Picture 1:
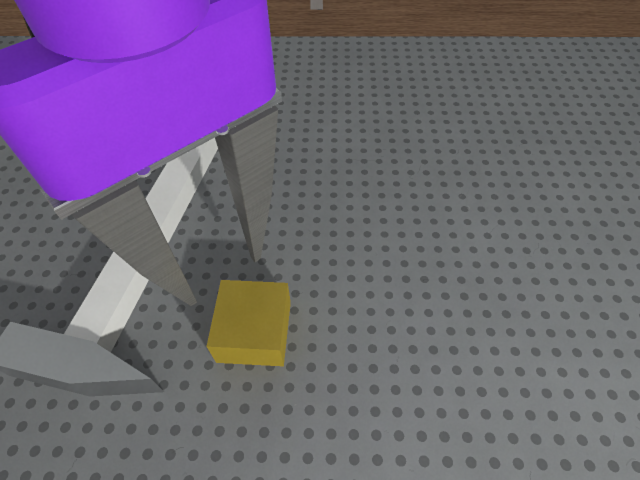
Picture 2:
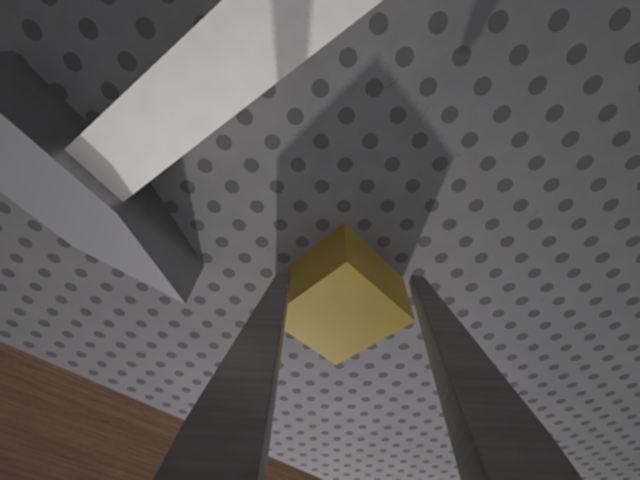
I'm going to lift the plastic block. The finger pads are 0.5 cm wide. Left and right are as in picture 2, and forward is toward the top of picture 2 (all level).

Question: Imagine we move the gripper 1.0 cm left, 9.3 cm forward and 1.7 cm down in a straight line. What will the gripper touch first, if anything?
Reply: The hammer
